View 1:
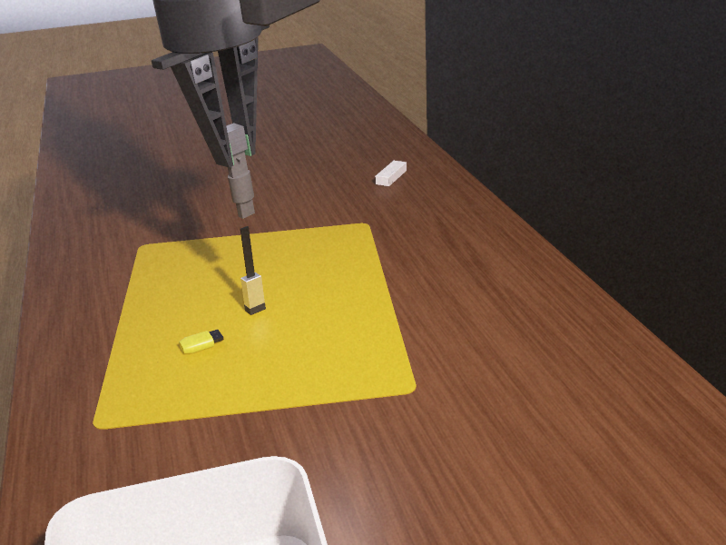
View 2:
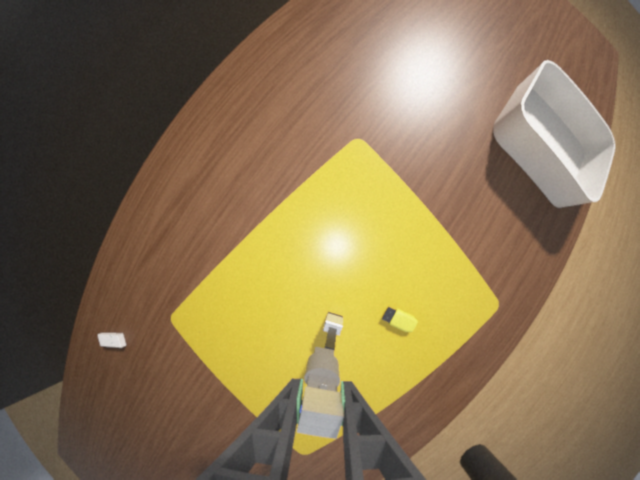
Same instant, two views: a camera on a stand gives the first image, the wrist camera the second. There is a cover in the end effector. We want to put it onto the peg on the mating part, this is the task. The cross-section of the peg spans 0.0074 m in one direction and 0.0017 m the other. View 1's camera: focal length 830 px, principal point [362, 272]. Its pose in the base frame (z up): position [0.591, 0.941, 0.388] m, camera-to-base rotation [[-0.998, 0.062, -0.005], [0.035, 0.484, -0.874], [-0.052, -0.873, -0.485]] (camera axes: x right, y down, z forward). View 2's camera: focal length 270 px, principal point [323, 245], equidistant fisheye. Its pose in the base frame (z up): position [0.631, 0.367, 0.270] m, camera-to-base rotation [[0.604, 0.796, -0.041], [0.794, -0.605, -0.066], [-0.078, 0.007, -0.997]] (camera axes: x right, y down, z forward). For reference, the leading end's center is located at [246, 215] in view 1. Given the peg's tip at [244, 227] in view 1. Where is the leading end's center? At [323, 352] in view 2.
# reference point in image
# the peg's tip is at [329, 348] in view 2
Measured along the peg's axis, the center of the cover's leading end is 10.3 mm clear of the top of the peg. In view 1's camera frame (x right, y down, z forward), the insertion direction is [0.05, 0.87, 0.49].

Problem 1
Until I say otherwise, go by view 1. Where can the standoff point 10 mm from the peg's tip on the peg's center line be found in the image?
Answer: [242, 216]

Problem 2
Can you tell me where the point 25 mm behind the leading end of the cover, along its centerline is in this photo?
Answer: [241, 187]

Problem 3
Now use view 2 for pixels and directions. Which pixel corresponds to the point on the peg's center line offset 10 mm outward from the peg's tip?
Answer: [328, 354]

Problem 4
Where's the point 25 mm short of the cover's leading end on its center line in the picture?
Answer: [322, 369]

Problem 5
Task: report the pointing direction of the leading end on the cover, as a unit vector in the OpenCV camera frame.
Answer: [0.02, -0.03, 1.00]

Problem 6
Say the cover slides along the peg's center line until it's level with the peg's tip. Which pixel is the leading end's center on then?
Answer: [324, 347]

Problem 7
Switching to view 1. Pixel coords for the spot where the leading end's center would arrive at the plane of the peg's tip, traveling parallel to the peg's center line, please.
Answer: [248, 226]

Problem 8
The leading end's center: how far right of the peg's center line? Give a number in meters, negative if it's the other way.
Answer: +0.0033

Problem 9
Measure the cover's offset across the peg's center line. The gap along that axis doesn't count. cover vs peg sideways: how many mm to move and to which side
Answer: 3.3 mm, left

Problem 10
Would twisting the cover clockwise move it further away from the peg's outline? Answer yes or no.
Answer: No

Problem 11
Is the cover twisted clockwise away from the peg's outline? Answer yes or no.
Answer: No

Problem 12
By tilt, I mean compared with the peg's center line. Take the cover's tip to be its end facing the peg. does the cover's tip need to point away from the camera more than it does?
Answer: no

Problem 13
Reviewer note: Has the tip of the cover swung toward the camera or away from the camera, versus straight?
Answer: The tip has swung 2° away from the camera.

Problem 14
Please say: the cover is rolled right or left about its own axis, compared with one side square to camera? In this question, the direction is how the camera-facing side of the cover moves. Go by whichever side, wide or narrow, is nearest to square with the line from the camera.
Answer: right

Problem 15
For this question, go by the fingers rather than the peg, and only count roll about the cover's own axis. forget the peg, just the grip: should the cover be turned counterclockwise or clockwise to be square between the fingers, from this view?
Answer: counterclockwise

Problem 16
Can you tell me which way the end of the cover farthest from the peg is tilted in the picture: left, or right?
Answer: Left

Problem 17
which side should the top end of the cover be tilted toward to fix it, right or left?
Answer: right

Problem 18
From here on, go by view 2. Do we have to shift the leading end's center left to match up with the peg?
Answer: no
